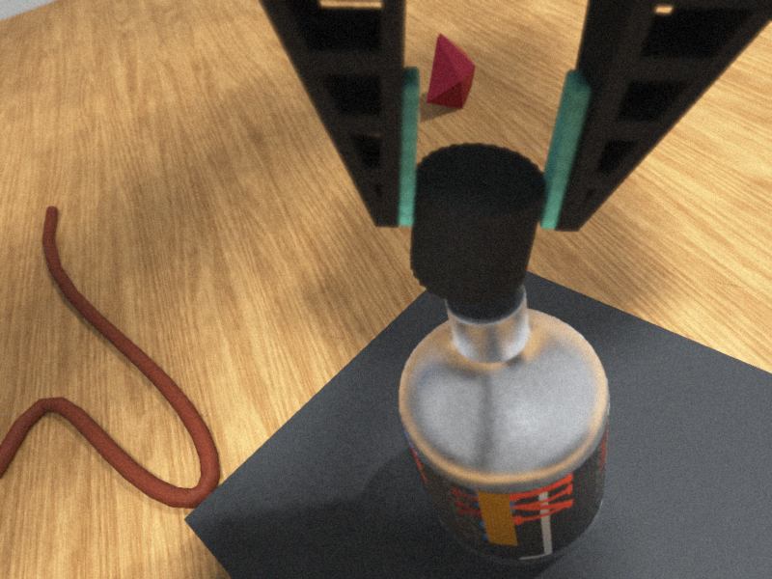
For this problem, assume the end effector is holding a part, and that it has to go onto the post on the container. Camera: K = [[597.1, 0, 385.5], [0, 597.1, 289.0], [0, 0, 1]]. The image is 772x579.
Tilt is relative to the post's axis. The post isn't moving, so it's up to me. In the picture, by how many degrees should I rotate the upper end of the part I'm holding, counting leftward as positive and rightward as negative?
13.3°
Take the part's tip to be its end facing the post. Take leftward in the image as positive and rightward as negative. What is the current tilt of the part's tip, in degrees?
13.3°
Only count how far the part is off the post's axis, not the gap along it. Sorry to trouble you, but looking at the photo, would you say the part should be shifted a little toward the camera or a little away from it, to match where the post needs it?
toward
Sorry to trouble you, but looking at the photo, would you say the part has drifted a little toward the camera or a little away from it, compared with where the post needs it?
away
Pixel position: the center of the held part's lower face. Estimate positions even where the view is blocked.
(467, 263)
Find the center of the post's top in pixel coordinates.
(484, 294)
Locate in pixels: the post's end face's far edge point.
(479, 267)
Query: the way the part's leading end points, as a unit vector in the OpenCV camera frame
[-0.01, 0.72, 0.70]
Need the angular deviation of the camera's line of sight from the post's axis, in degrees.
44.0°
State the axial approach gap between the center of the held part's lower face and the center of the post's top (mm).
6.3 mm
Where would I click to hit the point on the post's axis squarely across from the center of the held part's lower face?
(480, 269)
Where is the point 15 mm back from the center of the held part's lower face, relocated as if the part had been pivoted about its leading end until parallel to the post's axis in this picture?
(455, 193)
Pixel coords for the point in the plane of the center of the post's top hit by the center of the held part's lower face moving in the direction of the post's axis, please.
(472, 289)
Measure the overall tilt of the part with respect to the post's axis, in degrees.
13.3°
